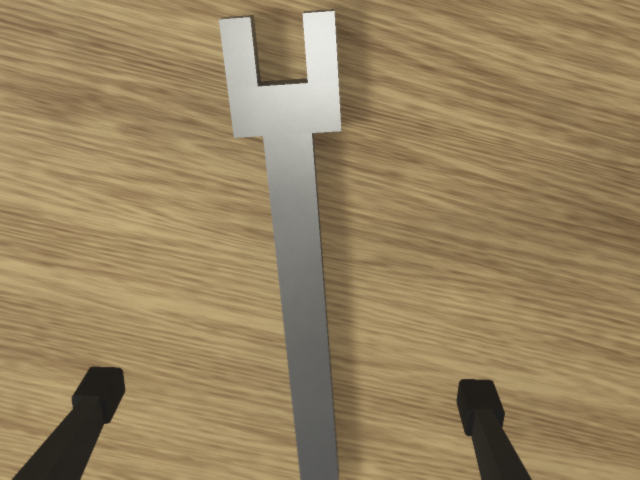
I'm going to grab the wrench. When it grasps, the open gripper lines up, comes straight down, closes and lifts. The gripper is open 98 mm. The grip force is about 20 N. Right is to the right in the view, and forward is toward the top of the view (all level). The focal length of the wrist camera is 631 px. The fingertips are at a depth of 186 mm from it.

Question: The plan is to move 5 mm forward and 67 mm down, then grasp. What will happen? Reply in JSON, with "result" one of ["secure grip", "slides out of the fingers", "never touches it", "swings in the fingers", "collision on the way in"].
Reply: {"result": "secure grip"}
